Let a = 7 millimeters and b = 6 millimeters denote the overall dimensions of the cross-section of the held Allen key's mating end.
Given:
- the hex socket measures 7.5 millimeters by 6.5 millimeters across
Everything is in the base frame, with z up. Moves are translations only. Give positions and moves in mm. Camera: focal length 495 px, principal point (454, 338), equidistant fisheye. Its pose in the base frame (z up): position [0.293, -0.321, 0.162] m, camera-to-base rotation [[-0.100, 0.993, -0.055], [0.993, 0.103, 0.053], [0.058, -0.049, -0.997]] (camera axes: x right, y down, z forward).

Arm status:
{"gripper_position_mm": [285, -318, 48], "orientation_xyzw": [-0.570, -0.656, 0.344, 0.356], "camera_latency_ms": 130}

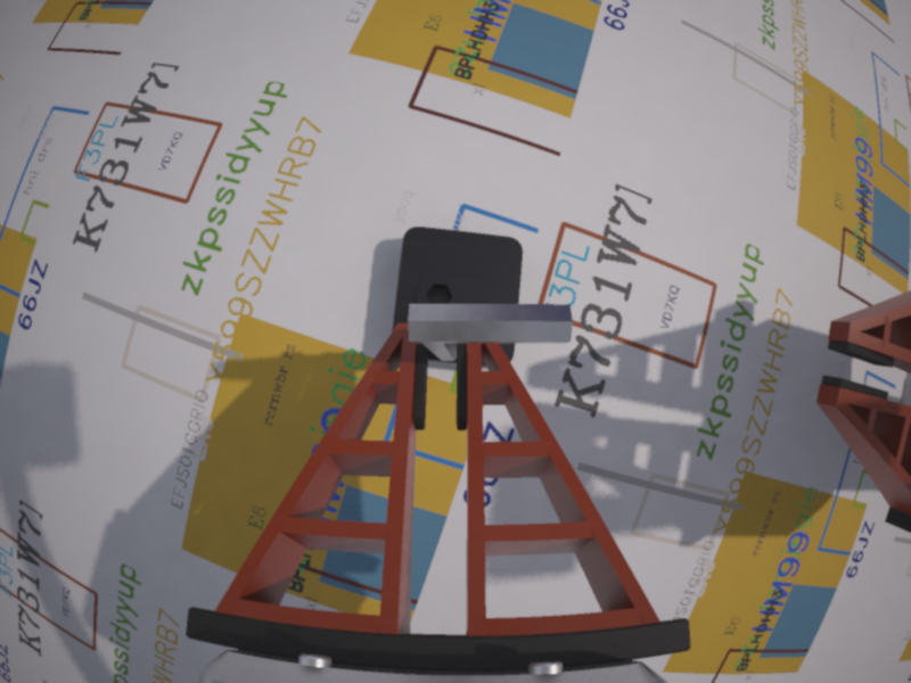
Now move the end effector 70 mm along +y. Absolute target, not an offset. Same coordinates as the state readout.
[285, -248, 48]
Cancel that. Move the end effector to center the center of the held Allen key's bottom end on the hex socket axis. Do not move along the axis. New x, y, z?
[269, -322, 48]
